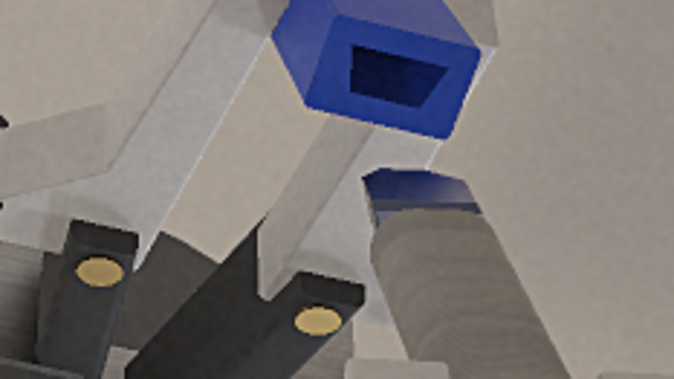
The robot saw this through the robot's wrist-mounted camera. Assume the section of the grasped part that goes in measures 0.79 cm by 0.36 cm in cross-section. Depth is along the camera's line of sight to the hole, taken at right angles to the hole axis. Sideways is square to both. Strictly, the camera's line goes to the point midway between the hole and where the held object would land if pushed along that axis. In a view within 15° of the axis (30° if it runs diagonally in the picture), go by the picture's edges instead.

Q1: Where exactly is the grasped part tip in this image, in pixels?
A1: (400, 178)

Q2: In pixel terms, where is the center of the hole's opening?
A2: (392, 78)

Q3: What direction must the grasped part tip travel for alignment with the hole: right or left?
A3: right

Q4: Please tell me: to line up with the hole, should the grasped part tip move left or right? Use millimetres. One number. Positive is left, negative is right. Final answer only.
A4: -3.5

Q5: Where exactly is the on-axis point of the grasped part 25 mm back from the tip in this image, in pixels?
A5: (476, 344)

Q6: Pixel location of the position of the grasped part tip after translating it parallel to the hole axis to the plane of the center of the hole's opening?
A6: (371, 127)

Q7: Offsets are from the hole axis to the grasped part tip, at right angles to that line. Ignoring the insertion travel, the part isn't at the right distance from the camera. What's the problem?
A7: It's too far from the camera.

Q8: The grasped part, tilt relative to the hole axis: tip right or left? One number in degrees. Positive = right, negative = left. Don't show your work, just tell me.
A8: 2

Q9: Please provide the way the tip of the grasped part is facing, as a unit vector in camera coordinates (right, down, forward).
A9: [0.01, -0.36, 0.93]

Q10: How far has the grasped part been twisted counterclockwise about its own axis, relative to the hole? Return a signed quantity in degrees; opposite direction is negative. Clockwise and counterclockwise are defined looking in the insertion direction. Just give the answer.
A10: 13
